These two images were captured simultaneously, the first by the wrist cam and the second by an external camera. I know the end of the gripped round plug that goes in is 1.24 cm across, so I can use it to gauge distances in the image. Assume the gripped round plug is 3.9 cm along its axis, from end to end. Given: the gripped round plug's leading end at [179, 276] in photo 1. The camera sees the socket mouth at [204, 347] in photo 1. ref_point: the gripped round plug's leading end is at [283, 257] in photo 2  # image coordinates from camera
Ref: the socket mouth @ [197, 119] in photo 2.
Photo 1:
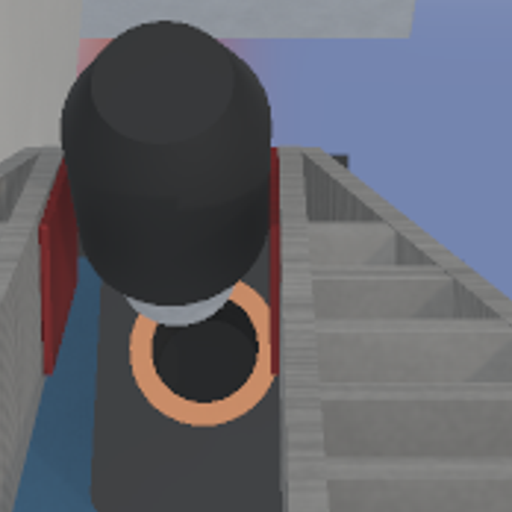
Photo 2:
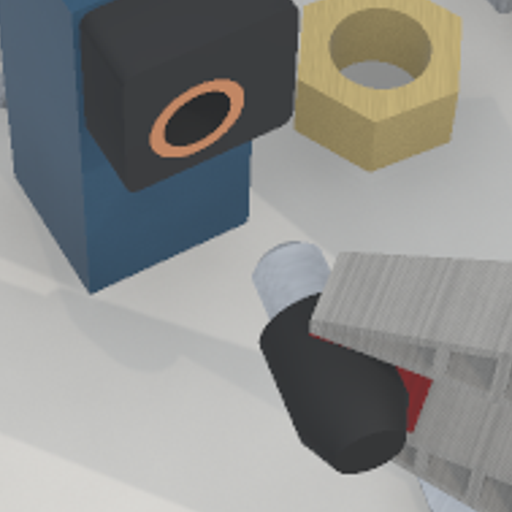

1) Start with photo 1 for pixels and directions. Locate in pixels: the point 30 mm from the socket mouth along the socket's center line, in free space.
[195, 284]
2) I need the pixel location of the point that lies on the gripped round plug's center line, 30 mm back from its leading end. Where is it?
[167, 134]
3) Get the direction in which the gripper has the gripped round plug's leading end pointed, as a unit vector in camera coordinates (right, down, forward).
[-0.01, 0.63, 0.78]
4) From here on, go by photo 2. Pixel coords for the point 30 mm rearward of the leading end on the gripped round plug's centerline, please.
[349, 405]
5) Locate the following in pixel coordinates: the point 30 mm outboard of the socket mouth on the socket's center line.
[285, 247]
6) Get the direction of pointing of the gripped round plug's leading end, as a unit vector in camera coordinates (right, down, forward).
[-0.34, -0.83, 0.45]
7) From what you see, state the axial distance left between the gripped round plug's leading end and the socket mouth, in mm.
31 mm
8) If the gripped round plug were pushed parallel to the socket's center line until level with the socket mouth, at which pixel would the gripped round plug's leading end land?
[193, 126]
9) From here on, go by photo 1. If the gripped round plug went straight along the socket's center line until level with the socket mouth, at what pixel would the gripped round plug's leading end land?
[191, 341]
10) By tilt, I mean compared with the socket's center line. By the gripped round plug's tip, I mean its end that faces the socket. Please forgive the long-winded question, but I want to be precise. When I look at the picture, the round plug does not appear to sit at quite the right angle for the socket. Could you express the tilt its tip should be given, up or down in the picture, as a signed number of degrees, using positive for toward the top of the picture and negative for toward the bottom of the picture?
+10°
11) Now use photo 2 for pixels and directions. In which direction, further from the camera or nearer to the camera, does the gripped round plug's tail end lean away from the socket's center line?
nearer
